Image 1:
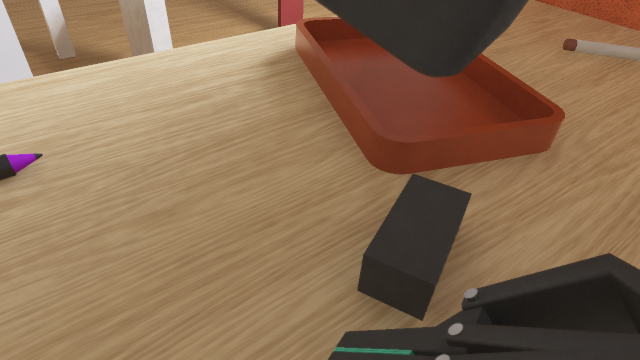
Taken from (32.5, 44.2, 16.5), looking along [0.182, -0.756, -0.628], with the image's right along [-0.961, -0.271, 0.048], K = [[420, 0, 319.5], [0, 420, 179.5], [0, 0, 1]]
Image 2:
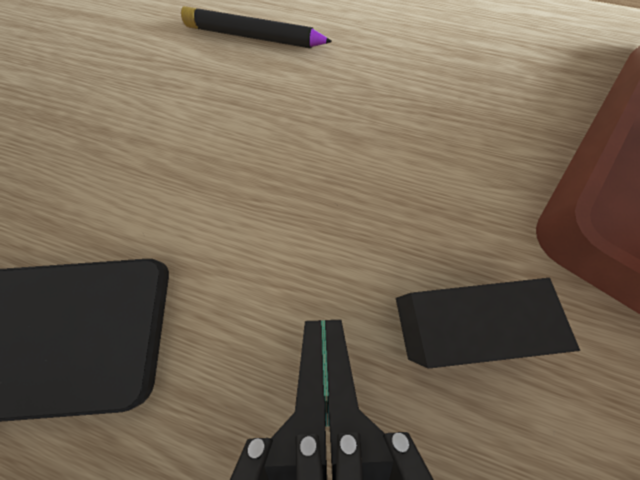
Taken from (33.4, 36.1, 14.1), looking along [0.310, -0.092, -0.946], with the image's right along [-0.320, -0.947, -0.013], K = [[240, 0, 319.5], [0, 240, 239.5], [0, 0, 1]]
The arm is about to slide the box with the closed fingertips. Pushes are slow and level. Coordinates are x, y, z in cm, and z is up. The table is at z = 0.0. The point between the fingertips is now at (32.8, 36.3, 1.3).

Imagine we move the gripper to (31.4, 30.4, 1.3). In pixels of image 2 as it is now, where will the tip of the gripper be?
(443, 323)

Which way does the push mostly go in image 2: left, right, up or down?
right

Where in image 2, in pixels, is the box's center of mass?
(475, 320)

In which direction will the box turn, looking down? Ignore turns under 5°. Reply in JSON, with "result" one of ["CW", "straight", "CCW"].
{"result": "straight"}

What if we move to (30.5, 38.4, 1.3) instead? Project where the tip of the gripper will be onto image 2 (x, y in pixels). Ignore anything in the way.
(297, 400)

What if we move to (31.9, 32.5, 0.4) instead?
(396, 326)
